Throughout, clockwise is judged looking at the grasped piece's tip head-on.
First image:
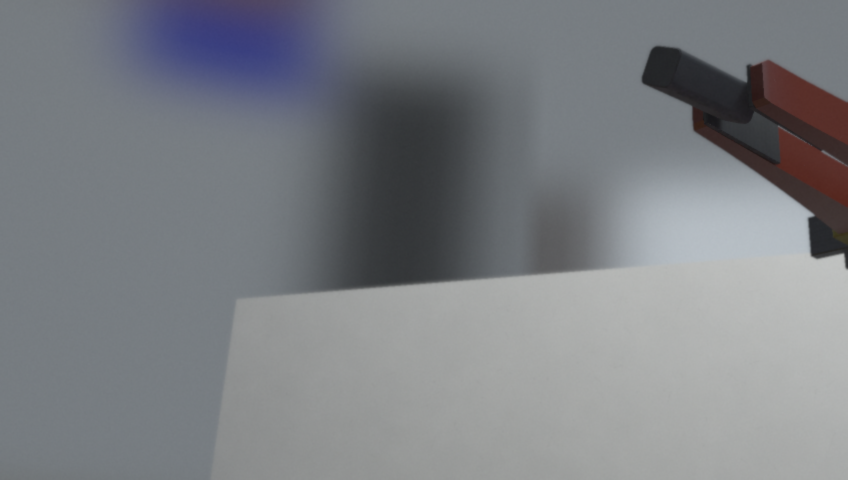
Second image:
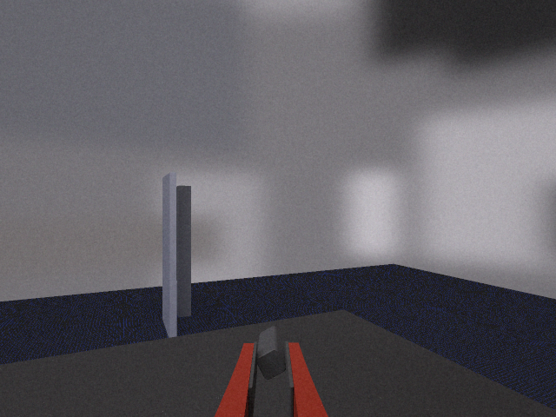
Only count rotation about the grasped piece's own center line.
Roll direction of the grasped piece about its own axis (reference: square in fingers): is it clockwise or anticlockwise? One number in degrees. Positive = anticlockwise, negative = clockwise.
-28
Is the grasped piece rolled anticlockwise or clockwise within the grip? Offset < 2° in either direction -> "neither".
Clockwise
